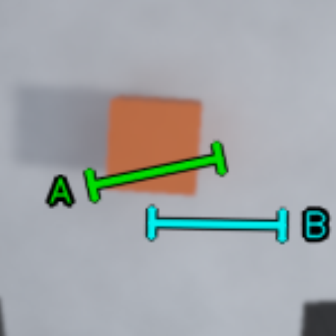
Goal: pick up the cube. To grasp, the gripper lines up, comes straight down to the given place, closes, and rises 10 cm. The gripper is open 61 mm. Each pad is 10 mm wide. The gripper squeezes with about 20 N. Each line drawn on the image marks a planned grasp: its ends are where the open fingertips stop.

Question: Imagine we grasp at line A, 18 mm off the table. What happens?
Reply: It's held firmly, and lifts cleanly.
